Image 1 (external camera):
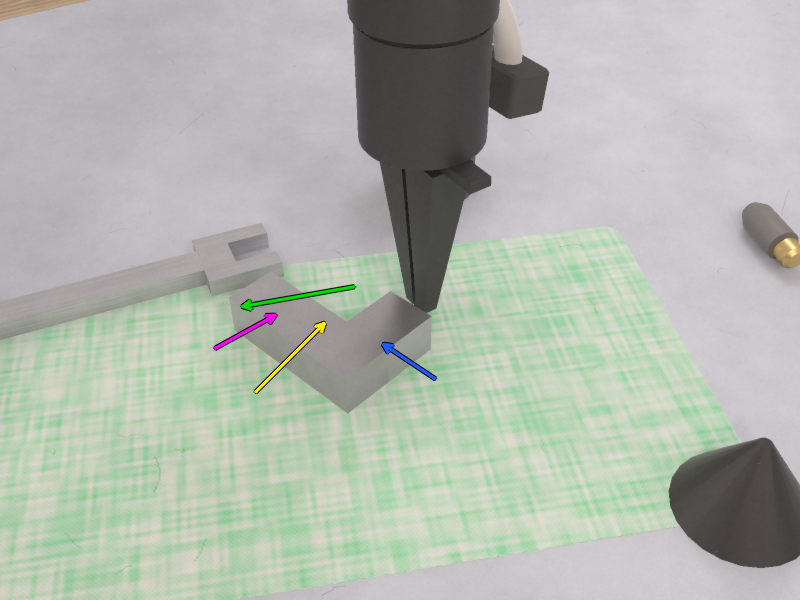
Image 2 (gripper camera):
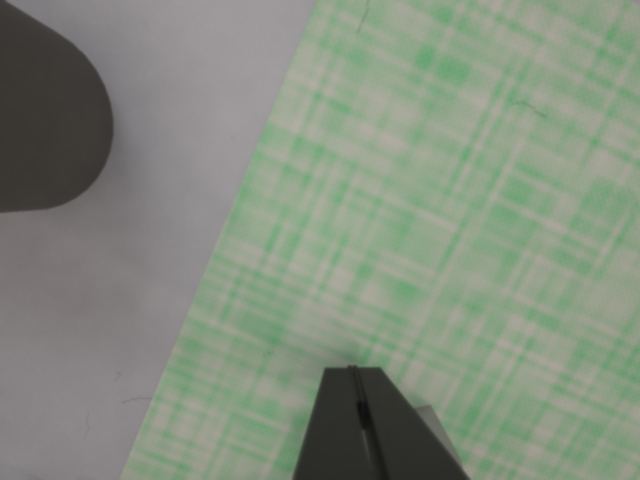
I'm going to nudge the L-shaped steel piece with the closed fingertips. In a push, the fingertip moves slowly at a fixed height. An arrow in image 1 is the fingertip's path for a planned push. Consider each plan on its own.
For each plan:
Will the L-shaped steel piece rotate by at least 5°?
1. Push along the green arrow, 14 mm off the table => Yes.
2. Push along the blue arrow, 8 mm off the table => Yes.
